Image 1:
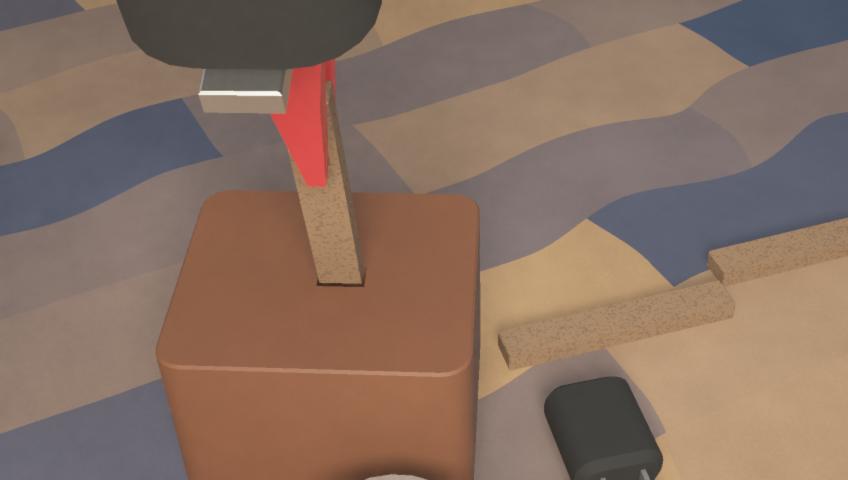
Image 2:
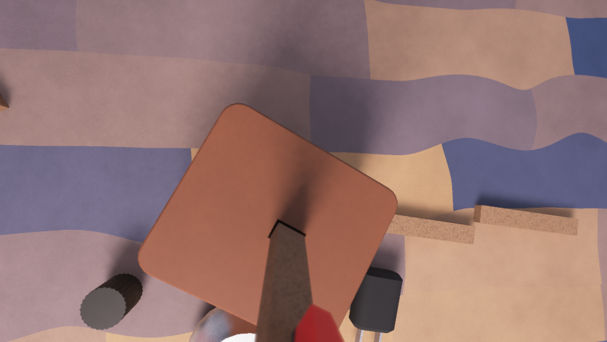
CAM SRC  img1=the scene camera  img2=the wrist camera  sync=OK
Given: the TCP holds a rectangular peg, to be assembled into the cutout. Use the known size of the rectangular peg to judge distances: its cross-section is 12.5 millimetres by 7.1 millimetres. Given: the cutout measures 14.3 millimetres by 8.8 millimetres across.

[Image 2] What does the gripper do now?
Tilt the rectangular peg's rear end 7.5° right and 13.6° up in the image, pivoting on its tip. Then slide it straight in.
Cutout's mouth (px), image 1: (341, 276)
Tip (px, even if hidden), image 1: (341, 273)
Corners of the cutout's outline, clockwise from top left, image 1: (320, 265), (367, 266), (364, 287), (316, 286)
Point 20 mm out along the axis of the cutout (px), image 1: (336, 225)
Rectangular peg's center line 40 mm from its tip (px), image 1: (325, 195)
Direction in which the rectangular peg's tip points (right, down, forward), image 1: [0.05, 0.55, 0.84]
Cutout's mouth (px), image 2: (287, 235)
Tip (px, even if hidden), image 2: (287, 236)
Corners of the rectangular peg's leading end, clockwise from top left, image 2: (279, 223), (303, 236), (295, 248), (272, 235)
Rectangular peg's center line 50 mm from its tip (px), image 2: (286, 314)
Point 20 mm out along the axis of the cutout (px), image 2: (294, 245)
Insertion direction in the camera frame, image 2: [-0.19, 0.04, 0.98]
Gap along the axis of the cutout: 1.0 mm
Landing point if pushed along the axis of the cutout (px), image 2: (287, 235)
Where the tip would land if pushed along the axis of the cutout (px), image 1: (342, 276)
